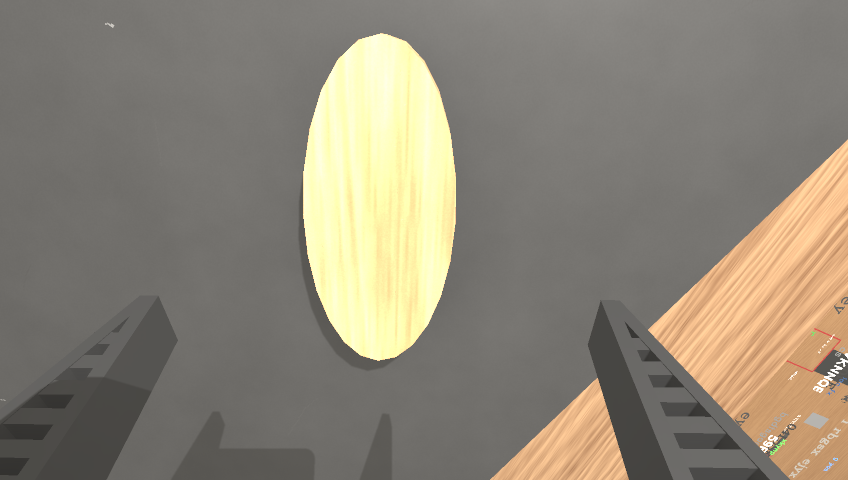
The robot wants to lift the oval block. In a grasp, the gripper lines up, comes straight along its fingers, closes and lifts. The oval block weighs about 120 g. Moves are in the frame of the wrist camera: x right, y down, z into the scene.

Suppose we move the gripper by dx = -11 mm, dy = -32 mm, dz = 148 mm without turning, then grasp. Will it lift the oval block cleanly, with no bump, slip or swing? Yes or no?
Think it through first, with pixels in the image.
Open fingertips: (297, 207) and (469, 208)
Their height above the table: 6 mm
Way in: clear.
The fingers overlap it by 20 mm from their tips.
Width at the pads: 70 mm
Once gripped, the pads press on it head-on.
Weight: about 120 g
Center of mass: (381, 210)
The pads can hold that.
Answer: Yes
